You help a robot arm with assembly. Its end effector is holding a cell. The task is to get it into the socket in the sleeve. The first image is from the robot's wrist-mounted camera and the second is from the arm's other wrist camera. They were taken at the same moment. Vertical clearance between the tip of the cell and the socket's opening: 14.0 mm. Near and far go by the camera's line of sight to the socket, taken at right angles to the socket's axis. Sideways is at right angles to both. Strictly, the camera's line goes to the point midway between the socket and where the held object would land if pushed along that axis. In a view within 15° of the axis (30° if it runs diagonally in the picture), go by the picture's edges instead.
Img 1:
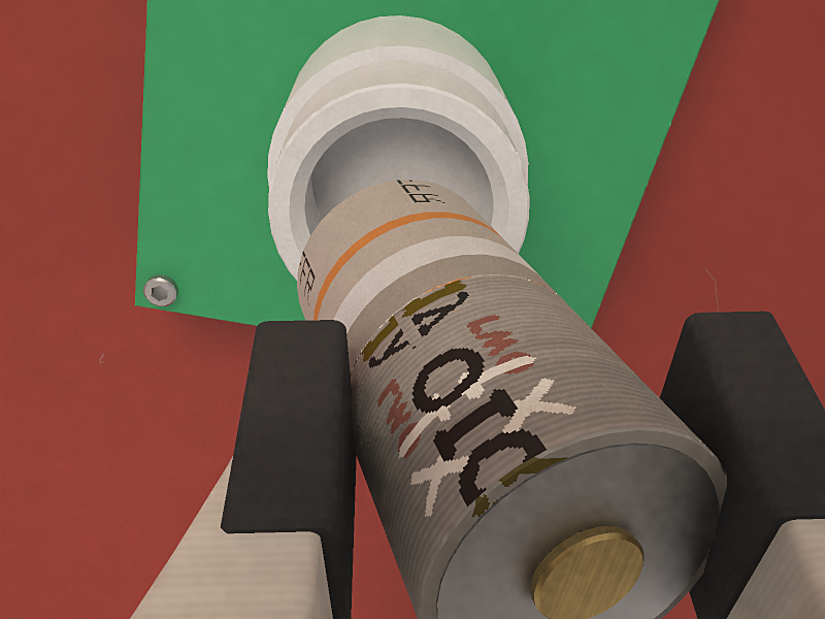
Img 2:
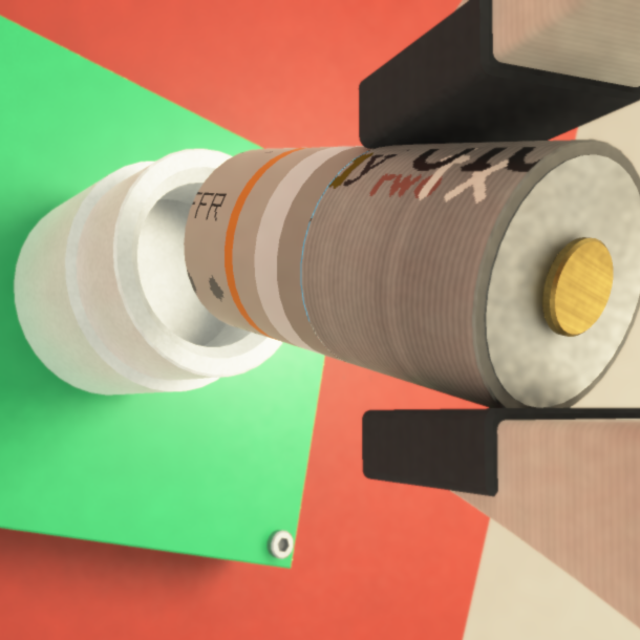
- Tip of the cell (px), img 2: (258, 241)
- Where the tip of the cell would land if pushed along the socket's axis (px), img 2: (206, 258)

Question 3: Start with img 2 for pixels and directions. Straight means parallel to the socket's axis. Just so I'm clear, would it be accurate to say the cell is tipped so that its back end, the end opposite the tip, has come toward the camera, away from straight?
Yes

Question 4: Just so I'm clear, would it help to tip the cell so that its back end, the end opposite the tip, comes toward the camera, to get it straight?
No
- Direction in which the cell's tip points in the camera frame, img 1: [-0.30, -0.48, 0.82]
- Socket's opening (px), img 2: (216, 263)
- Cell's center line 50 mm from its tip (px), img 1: (583, 568)
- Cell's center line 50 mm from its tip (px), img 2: (571, 286)

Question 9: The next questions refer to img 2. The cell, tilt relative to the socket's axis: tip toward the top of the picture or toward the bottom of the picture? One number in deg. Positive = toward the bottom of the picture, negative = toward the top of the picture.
-15
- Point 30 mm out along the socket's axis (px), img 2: (345, 223)
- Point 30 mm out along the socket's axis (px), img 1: (402, 325)

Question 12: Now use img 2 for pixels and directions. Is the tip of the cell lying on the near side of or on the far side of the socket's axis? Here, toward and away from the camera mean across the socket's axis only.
Near side

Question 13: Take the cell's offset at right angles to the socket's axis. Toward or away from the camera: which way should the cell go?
Away from the camera
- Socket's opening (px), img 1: (399, 216)
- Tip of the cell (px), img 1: (396, 274)
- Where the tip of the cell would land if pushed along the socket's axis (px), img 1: (395, 229)

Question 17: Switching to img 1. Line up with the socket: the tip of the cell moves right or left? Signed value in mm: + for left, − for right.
-0.6

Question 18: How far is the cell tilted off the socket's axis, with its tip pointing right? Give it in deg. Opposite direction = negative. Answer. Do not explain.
-16

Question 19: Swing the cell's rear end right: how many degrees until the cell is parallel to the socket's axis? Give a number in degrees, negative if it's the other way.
-16
